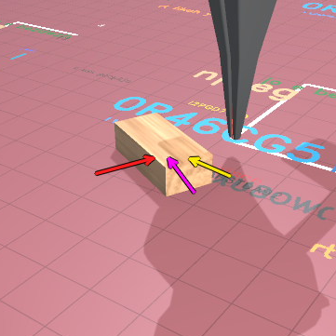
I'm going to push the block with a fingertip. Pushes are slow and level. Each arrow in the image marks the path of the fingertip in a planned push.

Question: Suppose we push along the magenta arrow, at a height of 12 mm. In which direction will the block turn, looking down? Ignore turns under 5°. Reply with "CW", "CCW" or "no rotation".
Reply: no rotation

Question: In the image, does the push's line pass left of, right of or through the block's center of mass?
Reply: Through it

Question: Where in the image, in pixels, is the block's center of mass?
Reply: [160, 151]

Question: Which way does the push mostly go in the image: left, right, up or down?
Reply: up

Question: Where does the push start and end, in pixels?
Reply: From [193, 192] to [169, 158]
